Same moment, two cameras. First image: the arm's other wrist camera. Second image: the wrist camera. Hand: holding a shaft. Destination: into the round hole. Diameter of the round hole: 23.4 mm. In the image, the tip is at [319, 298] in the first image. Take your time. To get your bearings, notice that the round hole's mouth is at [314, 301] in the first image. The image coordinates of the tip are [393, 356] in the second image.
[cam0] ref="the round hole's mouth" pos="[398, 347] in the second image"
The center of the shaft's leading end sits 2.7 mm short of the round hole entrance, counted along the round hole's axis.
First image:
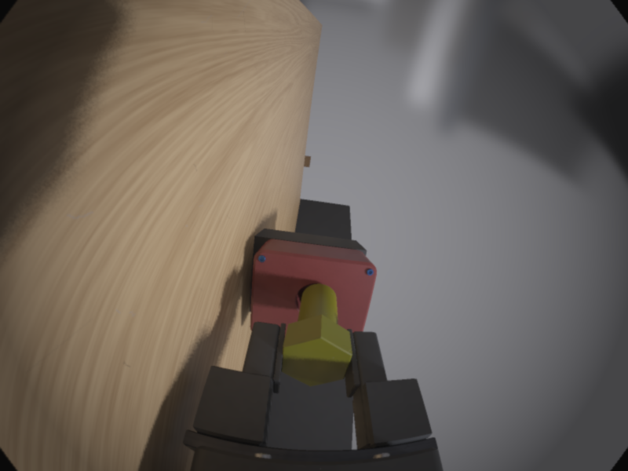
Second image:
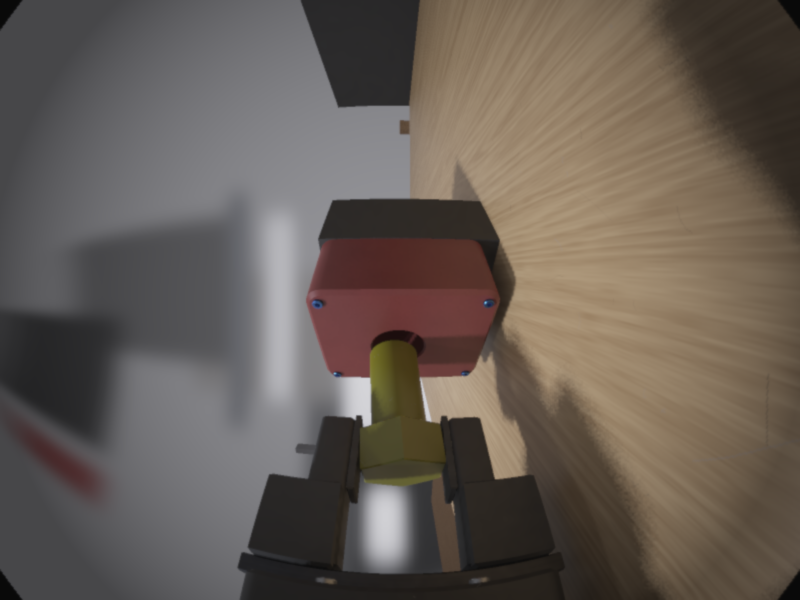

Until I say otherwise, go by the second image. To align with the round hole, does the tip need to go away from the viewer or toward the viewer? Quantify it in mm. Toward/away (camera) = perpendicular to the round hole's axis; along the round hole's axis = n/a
3.4 mm toward

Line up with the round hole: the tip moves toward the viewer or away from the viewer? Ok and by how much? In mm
3.4 mm toward

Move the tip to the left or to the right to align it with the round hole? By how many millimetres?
2.3 mm right

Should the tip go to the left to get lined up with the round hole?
no

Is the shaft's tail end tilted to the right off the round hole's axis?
yes

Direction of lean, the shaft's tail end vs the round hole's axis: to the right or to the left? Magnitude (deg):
3 degrees right

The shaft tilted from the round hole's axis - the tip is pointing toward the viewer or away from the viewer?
away

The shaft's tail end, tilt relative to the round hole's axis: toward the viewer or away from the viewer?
toward
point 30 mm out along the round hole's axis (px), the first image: [316, 326]
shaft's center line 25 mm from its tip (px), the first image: [317, 323]
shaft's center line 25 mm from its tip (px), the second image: [397, 403]
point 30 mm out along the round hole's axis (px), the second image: [399, 408]
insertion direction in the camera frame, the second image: [-0.02, -0.71, 0.71]
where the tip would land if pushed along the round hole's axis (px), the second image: [393, 351]
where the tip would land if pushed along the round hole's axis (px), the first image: [318, 297]

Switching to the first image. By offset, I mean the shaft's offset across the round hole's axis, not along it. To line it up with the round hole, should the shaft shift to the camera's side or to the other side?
the other side

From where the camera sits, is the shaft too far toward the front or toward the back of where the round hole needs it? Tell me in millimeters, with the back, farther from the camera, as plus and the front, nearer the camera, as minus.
-2.8 mm
